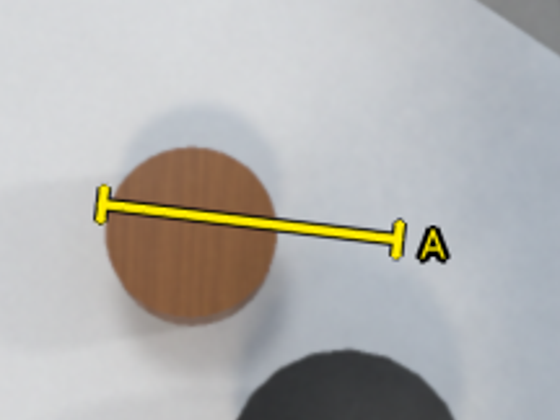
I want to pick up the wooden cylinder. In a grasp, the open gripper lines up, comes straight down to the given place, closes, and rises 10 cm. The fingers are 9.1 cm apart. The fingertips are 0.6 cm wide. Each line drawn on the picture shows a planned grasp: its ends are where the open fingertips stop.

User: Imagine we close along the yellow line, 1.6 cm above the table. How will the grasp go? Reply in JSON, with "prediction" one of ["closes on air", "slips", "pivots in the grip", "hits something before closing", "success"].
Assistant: {"prediction": "success"}
